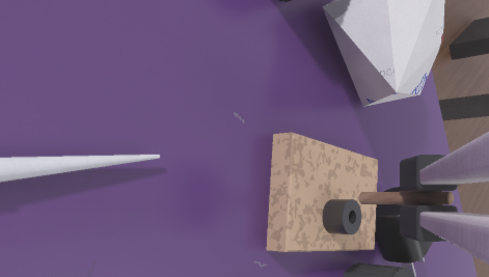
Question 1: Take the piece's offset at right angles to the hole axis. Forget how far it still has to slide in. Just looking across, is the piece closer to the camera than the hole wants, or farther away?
closer
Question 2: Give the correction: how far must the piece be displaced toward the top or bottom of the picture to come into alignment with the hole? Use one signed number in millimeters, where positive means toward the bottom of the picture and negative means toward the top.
+7 mm
